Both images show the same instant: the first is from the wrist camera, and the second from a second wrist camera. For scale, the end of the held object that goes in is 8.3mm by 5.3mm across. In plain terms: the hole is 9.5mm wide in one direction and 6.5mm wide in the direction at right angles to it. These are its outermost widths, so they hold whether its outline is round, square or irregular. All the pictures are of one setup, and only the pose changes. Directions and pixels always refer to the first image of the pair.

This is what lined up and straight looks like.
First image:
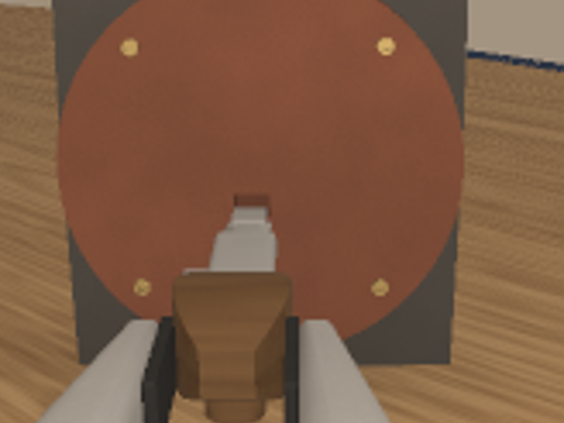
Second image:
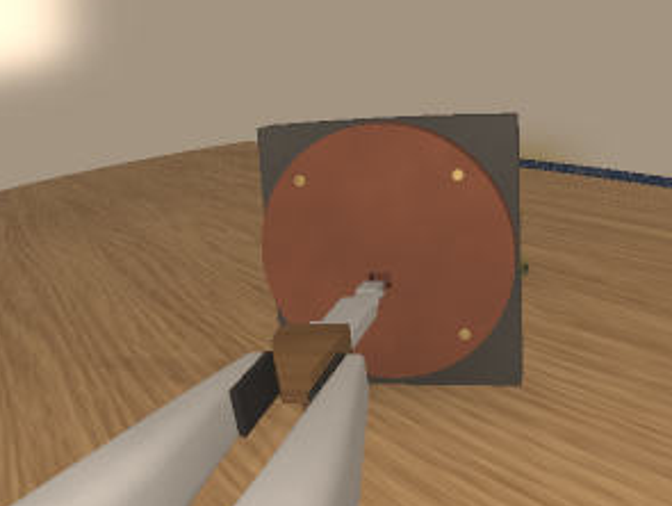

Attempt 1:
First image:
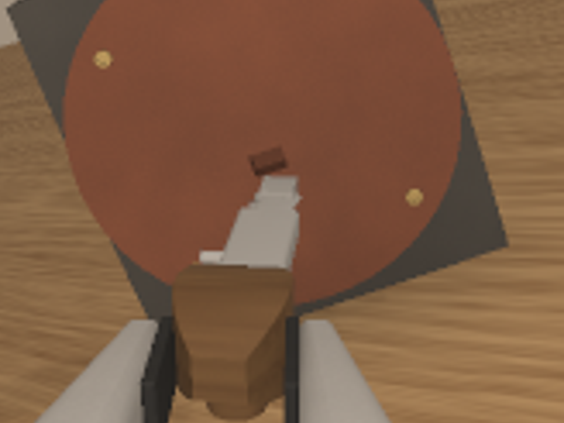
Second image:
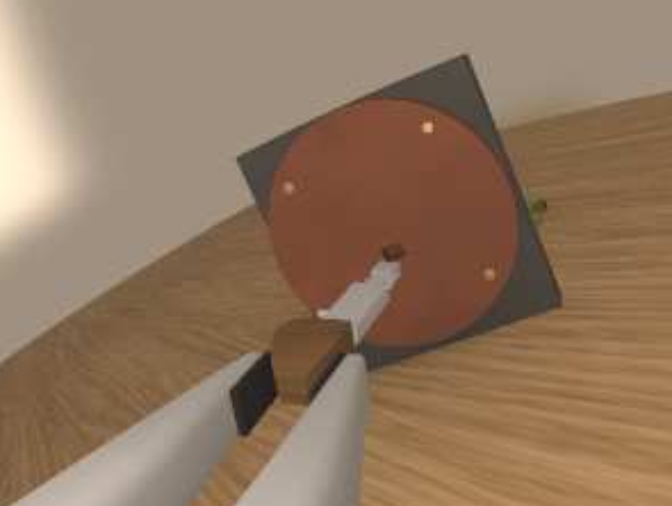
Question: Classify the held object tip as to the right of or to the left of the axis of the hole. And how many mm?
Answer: Right, 3.4 mm

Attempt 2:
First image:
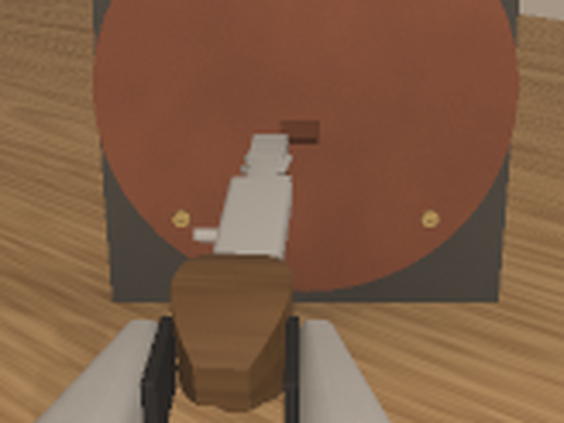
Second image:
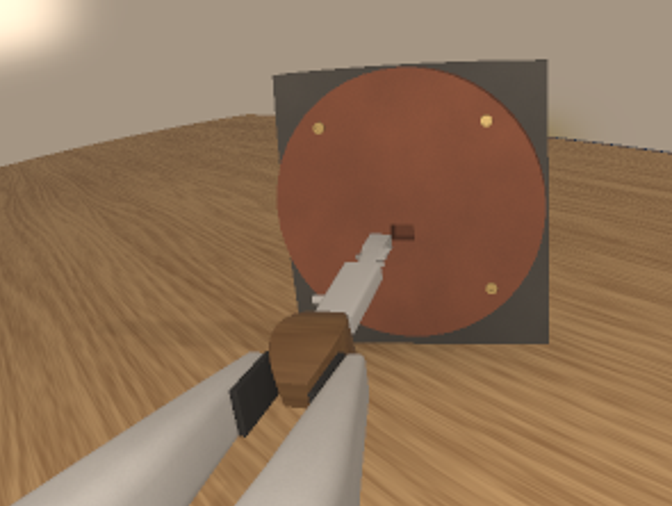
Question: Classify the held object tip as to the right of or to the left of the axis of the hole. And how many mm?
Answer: Left, 6.7 mm
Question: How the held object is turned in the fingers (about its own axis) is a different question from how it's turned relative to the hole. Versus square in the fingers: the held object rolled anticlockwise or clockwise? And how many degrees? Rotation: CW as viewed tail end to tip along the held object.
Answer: Anticlockwise, 1°

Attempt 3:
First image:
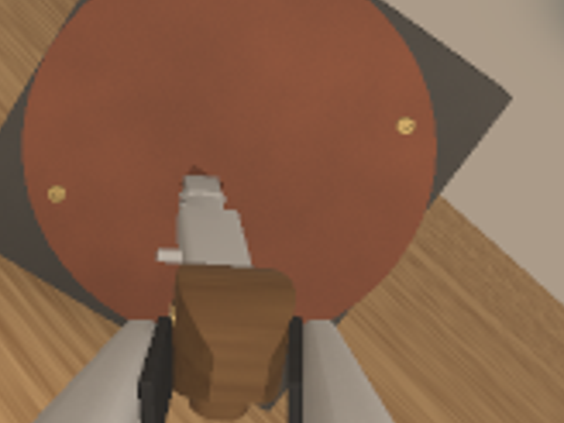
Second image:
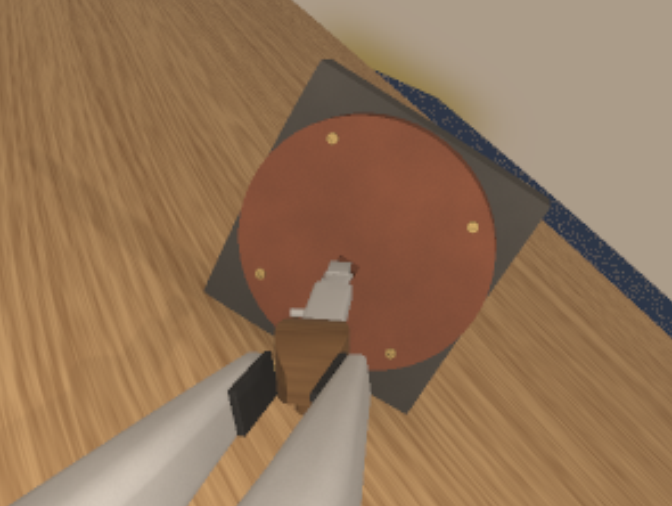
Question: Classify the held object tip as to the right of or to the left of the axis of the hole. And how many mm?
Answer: Left, 0.5 mm
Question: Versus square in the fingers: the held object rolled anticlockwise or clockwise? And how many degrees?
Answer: Clockwise, 9°

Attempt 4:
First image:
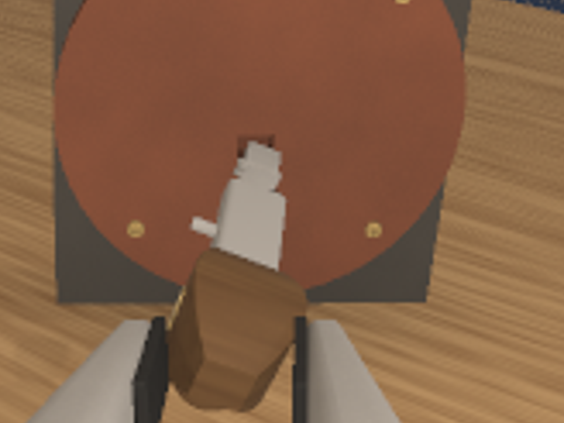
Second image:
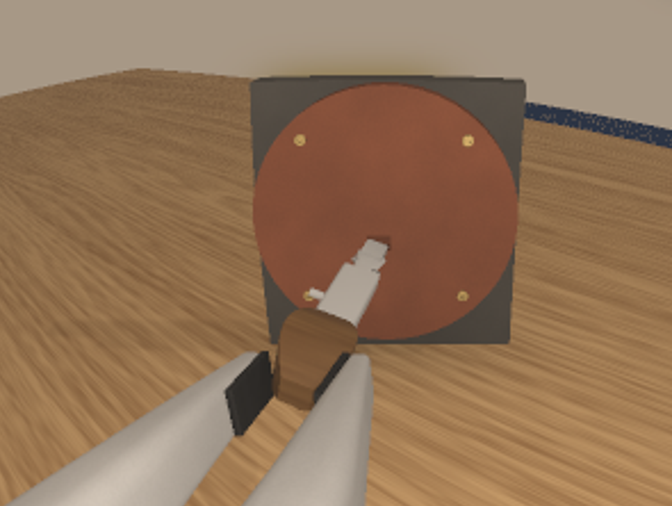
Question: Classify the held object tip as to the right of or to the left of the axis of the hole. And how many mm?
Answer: Right, 0.9 mm
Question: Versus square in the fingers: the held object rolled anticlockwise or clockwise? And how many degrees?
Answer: Clockwise, 23°
